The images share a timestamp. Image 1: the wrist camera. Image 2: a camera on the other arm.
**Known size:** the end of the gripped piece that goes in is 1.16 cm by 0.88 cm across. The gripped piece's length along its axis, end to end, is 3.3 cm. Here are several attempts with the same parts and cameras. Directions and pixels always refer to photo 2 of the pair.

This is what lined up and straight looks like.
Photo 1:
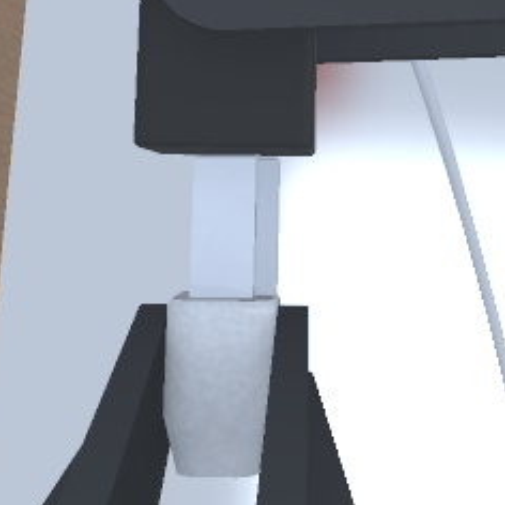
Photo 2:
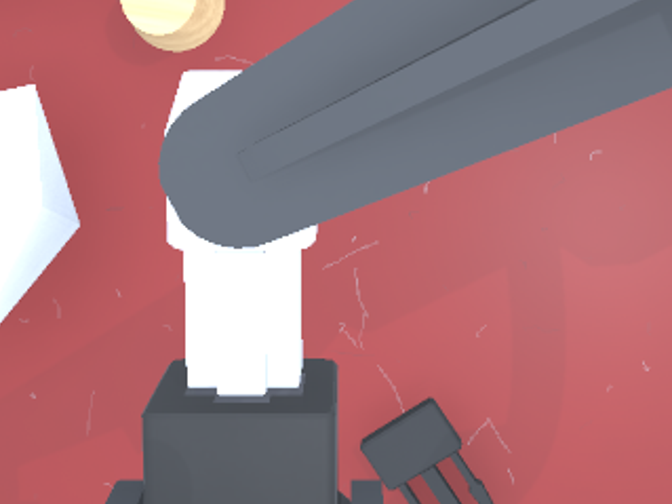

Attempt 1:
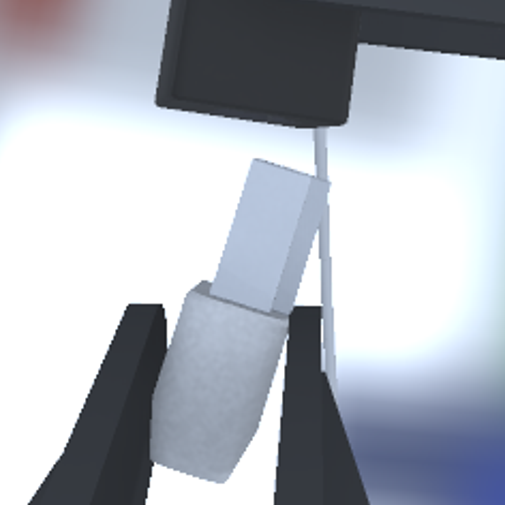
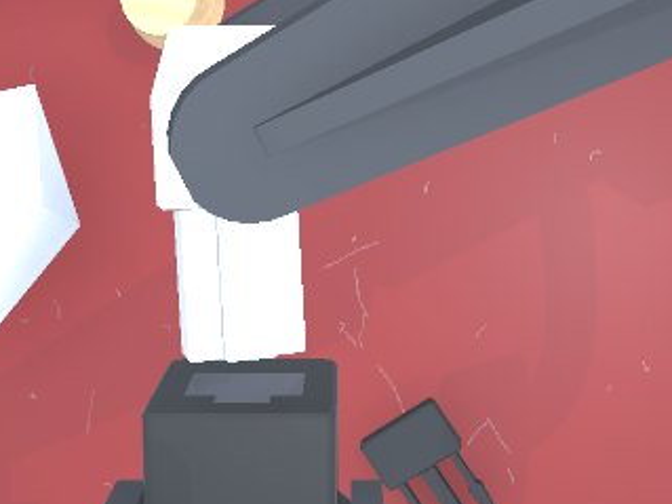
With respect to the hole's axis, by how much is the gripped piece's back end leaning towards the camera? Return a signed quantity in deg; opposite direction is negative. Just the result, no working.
-9
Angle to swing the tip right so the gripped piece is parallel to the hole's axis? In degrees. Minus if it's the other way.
-2
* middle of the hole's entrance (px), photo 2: (246, 384)

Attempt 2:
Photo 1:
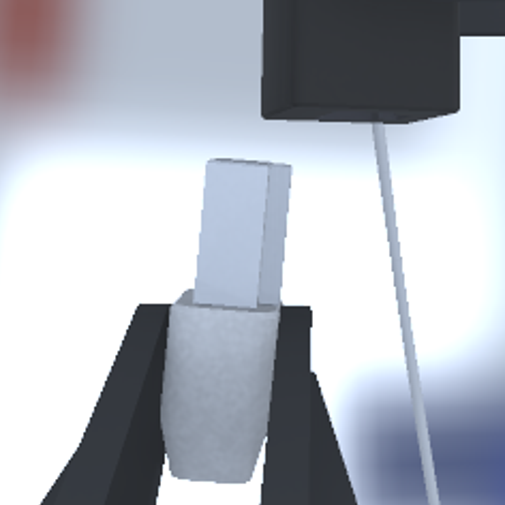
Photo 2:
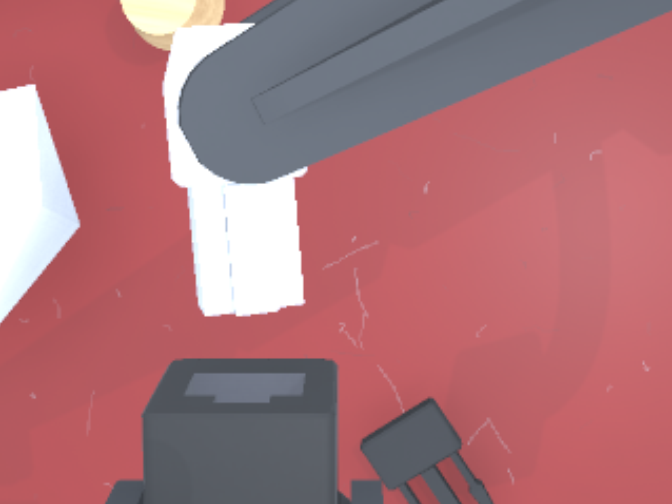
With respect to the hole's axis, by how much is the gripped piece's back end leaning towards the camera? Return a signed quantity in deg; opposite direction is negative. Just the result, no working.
-3
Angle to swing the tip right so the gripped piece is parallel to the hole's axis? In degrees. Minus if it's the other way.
-4
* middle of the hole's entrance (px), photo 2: (246, 384)

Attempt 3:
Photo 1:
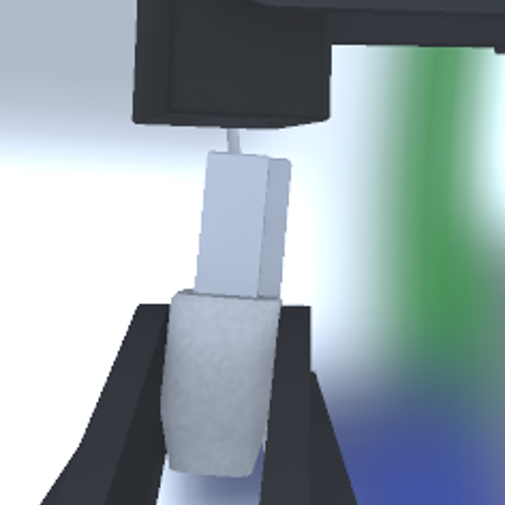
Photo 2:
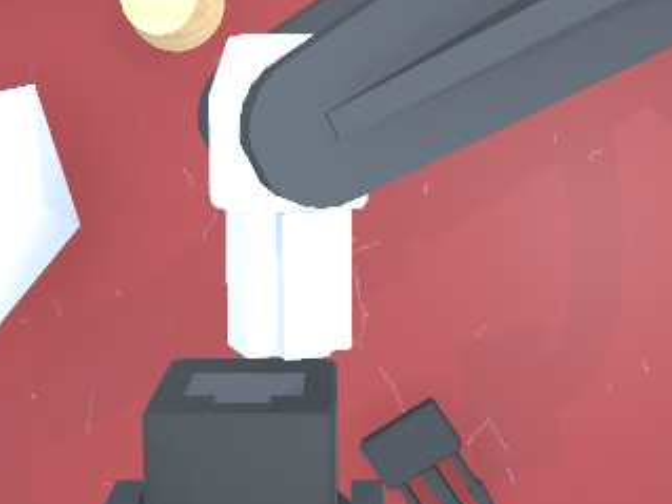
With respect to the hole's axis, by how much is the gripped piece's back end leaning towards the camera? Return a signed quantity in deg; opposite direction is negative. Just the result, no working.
-4
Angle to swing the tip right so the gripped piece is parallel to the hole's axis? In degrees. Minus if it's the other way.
0
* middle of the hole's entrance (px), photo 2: (246, 384)

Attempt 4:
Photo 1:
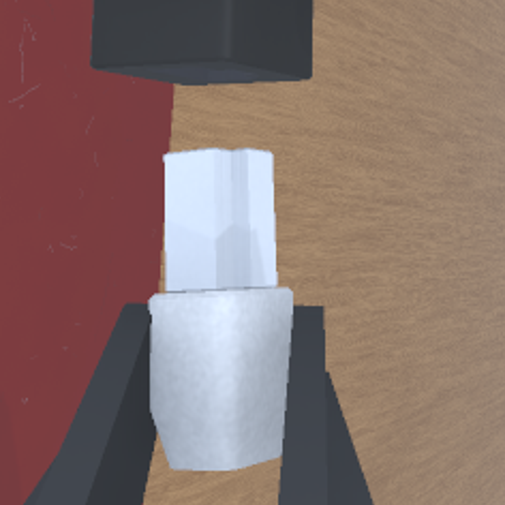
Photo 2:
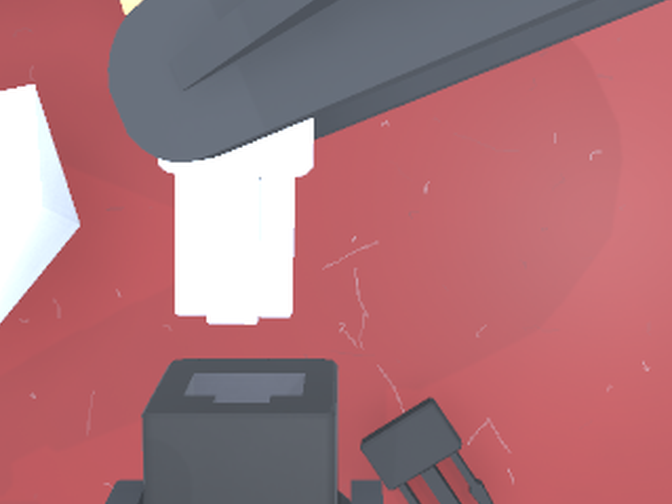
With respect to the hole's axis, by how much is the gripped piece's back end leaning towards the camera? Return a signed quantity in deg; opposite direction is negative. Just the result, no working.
5
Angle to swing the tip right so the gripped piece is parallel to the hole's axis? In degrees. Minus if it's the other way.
2
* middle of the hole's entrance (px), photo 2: (246, 384)
